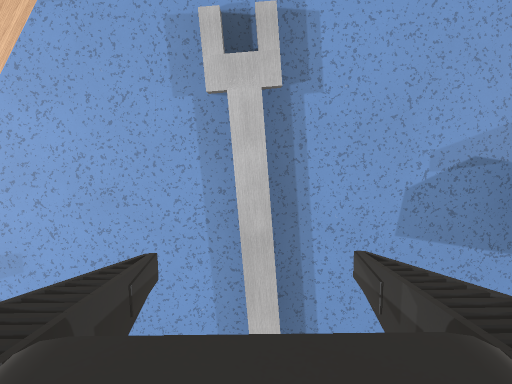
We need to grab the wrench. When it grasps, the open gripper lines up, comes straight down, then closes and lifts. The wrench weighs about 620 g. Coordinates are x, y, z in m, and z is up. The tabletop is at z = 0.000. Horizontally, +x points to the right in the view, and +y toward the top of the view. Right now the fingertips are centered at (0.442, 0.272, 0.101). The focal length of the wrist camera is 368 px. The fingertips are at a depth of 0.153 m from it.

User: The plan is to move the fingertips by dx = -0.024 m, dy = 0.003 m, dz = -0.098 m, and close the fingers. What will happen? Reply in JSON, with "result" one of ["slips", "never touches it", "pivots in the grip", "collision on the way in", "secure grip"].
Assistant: {"result": "secure grip"}

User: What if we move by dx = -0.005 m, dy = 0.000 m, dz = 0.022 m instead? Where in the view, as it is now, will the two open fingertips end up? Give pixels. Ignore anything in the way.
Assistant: (128, 288) and (356, 285)

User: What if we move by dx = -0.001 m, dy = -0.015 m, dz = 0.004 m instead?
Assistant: (154, 304) and (351, 302)

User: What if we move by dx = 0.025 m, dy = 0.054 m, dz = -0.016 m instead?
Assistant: (220, 135) and (406, 133)

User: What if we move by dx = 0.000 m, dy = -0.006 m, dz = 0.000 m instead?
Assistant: (158, 281) and (351, 278)

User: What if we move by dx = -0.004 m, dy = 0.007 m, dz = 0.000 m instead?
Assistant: (147, 248) and (344, 246)

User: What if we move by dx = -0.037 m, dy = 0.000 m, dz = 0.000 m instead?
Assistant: (69, 266) and (265, 264)

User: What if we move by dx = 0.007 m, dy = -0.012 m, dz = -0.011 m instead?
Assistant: (180, 282) and (360, 280)
